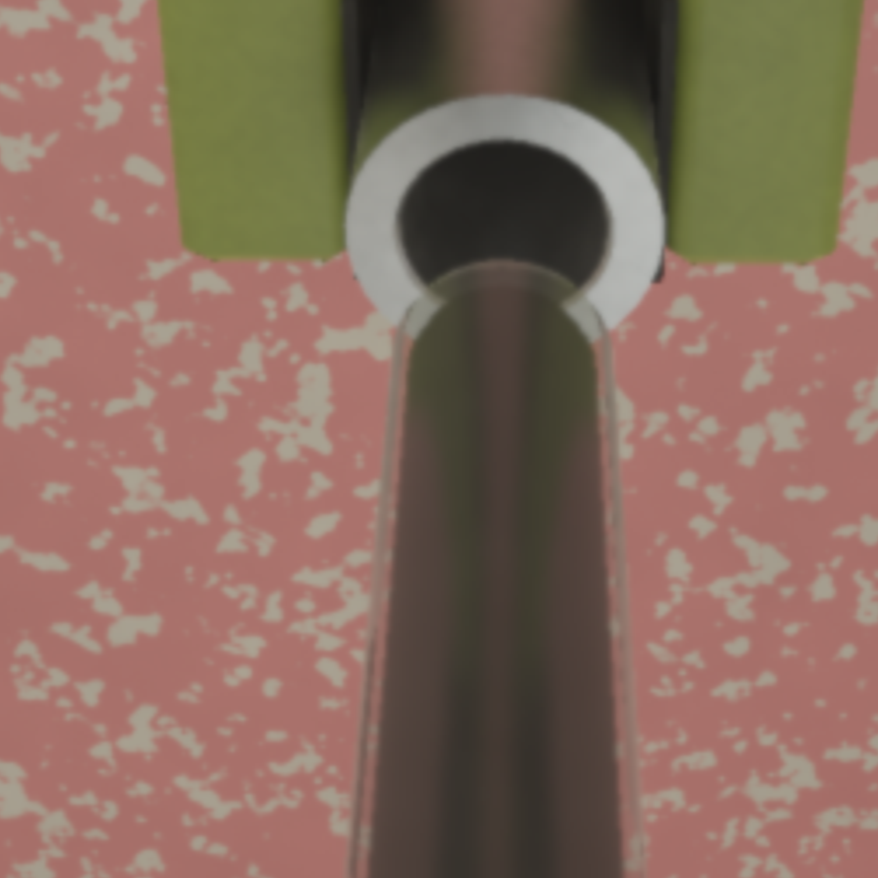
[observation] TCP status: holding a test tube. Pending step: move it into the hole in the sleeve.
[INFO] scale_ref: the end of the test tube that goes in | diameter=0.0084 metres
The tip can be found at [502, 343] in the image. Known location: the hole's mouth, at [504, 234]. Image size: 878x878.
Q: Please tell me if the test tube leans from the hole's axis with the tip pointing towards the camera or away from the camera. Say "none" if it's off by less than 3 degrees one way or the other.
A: none

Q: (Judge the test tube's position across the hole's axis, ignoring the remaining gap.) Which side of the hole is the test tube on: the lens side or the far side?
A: the lens side

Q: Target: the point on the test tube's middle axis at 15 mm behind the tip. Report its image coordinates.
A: [498, 626]

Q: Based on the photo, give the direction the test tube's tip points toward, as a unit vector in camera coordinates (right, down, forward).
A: [0.01, -0.47, 0.88]

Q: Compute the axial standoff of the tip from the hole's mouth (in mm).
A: 11

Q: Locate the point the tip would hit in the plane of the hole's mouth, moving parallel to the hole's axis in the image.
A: [506, 196]
